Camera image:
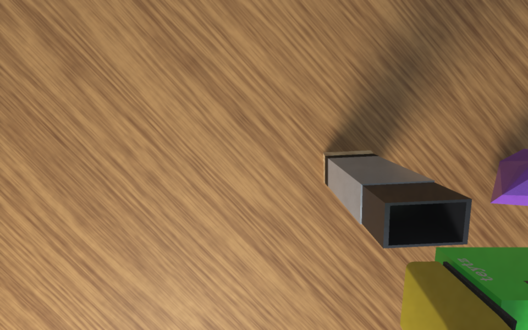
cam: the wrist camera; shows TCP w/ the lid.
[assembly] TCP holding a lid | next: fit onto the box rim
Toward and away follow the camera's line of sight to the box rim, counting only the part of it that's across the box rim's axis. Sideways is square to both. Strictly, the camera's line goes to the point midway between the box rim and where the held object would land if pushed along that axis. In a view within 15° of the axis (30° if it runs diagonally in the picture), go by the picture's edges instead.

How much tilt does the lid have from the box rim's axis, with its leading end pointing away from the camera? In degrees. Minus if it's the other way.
+2
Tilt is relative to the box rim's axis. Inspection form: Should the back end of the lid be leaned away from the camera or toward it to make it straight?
The back end should be leaned 2° away from the camera.
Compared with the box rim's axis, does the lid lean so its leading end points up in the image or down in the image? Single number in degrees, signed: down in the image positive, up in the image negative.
0
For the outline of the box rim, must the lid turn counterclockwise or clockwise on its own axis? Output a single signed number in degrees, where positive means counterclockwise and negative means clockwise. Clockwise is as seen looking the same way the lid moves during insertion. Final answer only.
+2
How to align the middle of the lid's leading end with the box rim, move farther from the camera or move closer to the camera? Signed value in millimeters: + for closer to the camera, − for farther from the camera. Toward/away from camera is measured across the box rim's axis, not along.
+6
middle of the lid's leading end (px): [497, 284]
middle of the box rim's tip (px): [426, 224]
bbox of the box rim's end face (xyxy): [383, 198, 472, 248]
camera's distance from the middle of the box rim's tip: 12.7 cm
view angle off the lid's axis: 46°
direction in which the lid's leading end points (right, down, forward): [0.02, -0.17, 0.98]
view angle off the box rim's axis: 37°
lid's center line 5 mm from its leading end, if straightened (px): [512, 295]
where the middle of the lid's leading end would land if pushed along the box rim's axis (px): [434, 236]
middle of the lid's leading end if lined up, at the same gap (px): [487, 267]
